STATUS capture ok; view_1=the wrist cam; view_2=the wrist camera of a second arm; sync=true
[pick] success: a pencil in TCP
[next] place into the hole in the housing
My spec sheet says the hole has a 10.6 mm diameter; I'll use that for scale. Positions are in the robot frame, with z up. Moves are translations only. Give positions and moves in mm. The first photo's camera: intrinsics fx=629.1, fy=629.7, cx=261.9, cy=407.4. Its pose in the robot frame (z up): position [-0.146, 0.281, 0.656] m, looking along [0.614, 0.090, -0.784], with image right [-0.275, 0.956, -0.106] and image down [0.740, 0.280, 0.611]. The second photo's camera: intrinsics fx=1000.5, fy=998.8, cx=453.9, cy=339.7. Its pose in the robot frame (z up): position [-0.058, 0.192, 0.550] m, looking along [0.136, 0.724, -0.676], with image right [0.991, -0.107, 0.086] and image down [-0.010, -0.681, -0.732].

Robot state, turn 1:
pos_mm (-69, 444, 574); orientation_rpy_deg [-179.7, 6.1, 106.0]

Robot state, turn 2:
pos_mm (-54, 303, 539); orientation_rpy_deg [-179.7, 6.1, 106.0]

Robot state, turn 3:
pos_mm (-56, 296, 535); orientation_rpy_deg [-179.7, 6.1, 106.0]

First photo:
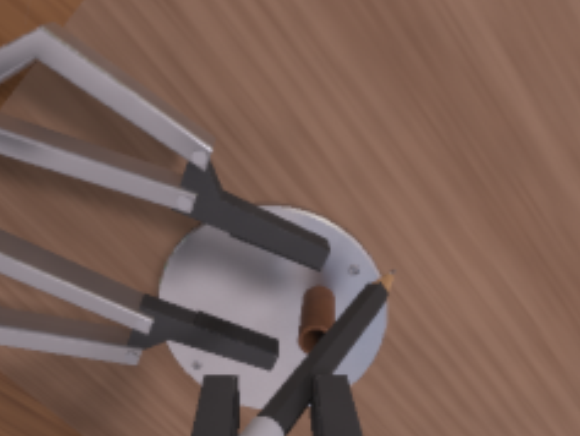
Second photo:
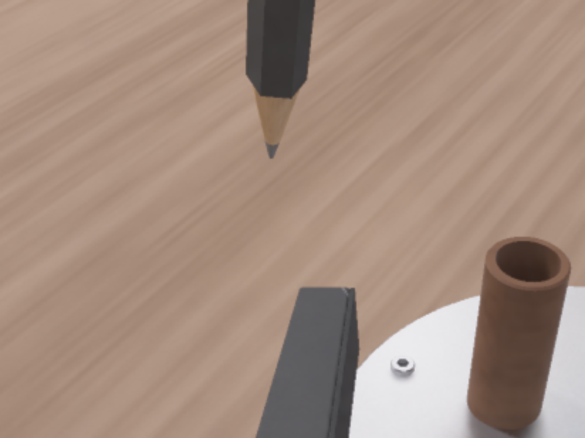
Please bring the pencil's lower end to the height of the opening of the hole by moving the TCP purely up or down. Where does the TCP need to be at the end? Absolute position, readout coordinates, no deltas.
(-56, 296, 525)
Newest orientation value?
[-179.7, 6.1, 106.0]
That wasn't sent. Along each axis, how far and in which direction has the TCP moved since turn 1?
(13, -148, -39)
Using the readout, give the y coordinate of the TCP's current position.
296
